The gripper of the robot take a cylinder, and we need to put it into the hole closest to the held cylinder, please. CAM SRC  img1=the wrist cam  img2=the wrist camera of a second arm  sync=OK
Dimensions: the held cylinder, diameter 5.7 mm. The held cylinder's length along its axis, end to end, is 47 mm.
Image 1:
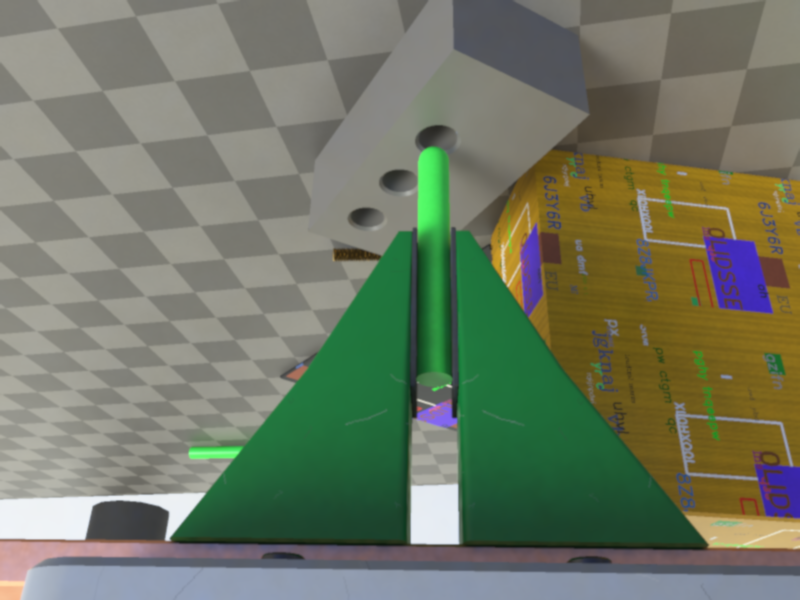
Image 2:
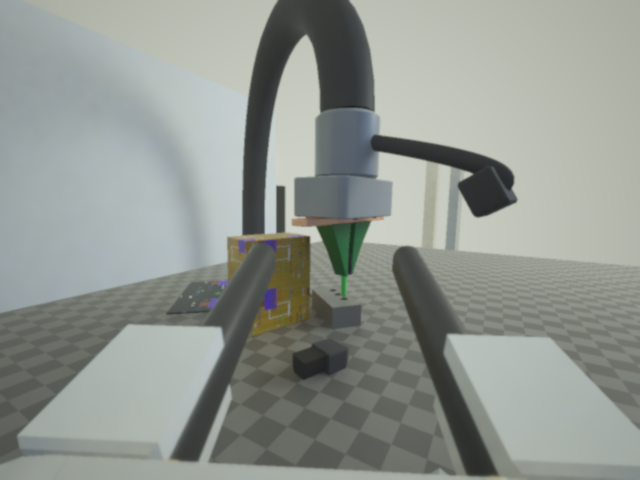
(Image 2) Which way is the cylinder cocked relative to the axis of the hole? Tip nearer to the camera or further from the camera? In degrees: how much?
0°
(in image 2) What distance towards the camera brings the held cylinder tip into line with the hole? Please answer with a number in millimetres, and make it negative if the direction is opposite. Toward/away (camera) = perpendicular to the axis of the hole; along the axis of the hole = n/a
1.0
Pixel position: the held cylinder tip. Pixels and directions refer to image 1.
(433, 150)
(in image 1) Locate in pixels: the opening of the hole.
(437, 141)
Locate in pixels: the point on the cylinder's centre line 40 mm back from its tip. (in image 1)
(434, 338)
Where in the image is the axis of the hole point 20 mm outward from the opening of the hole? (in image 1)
(438, 227)
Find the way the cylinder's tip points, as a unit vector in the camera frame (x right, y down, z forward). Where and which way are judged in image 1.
[0.02, -0.86, 0.50]
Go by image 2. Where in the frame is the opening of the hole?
(343, 298)
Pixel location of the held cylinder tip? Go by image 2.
(343, 296)
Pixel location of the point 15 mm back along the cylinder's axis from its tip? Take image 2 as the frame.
(343, 281)
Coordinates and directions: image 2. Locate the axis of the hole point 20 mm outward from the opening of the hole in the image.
(344, 279)
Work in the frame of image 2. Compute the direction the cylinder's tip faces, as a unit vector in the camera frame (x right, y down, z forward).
[-0.01, 0.99, 0.13]
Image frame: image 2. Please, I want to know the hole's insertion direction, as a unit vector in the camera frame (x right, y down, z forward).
[-0.01, 0.99, 0.13]
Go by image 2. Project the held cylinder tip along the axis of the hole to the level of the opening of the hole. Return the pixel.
(343, 298)
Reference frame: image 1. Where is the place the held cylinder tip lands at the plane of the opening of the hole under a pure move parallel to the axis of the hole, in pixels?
(433, 143)
